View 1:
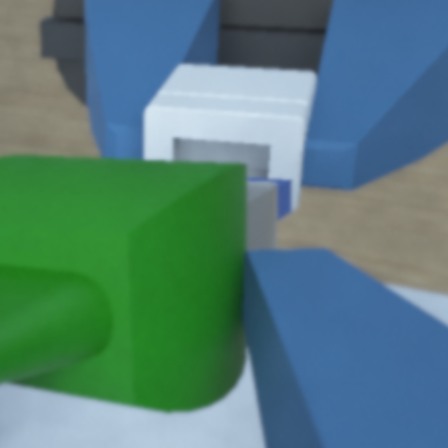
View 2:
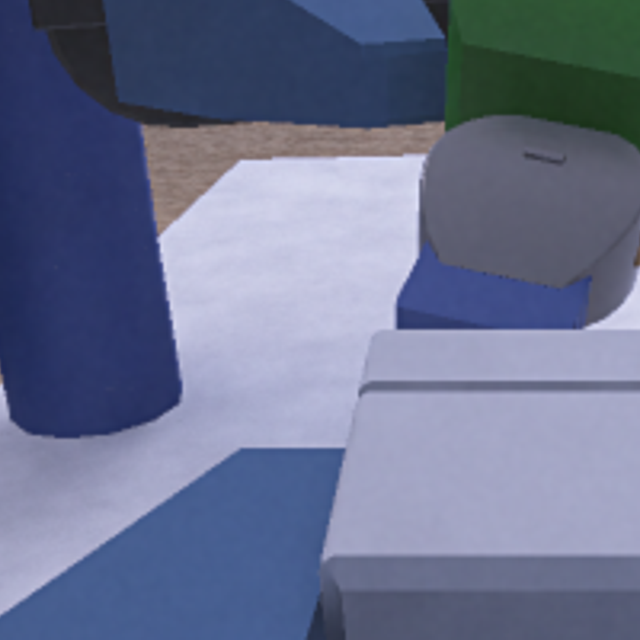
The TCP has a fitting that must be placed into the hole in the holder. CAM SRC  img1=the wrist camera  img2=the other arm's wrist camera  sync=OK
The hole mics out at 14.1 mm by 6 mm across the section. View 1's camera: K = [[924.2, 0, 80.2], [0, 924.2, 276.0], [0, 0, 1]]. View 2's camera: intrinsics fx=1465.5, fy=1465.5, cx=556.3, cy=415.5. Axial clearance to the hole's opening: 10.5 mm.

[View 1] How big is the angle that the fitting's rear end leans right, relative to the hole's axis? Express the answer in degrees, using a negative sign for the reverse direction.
-15
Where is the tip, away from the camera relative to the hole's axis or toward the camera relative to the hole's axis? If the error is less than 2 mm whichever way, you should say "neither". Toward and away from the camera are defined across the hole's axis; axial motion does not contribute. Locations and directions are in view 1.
neither
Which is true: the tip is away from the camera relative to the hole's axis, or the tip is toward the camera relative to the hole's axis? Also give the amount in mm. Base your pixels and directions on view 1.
Toward, 1.6 mm
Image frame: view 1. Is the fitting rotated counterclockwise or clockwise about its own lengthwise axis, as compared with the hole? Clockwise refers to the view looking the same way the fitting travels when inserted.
Counterclockwise
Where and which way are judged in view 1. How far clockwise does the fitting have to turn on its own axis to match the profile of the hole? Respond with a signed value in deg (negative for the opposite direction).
+6
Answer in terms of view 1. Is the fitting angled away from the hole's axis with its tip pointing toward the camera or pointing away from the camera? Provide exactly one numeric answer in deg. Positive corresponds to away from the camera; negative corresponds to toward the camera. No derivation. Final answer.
+5
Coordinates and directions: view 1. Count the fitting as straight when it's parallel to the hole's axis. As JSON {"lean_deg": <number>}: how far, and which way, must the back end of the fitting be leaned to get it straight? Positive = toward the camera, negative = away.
{"lean_deg": -5}
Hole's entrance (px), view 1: (220, 160)
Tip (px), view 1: (248, 192)
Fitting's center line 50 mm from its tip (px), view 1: (53, 301)
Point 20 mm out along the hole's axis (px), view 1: (194, 216)
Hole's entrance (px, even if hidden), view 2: (556, 427)
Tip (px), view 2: (478, 346)
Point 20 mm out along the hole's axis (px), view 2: (556, 284)
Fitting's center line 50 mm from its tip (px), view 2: (618, 21)
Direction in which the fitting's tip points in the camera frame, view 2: [-0.22, 0.65, -0.73]
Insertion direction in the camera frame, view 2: [0.00, 0.53, -0.85]
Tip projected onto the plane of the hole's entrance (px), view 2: (470, 428)
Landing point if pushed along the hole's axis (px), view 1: (258, 164)
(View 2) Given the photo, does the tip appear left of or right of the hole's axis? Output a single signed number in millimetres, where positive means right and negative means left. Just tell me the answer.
-5.4
